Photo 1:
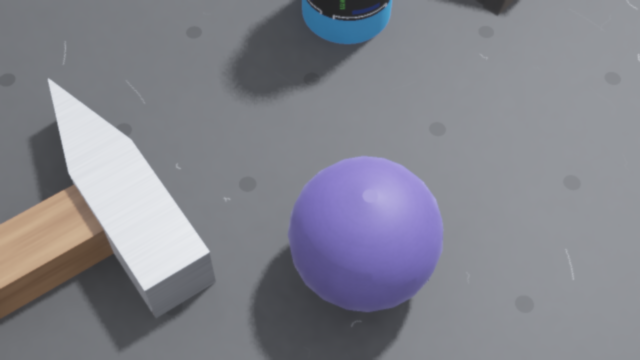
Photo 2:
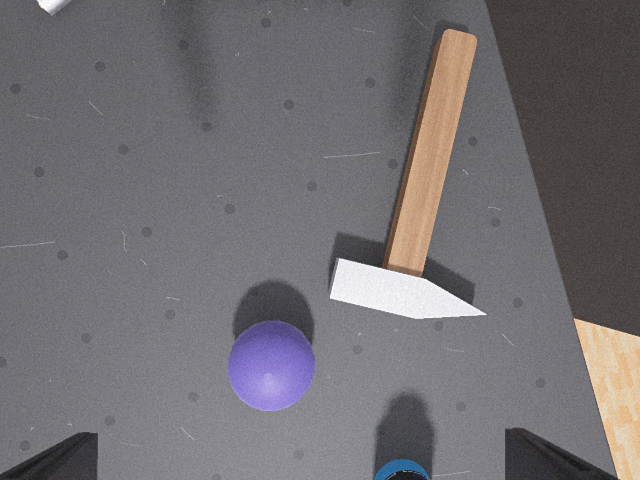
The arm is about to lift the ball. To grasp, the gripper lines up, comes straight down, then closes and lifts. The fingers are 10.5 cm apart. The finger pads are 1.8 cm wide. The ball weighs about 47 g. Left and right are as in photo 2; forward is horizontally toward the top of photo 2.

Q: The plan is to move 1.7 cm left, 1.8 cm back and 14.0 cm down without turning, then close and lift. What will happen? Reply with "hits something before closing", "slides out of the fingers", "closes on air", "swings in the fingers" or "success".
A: slides out of the fingers
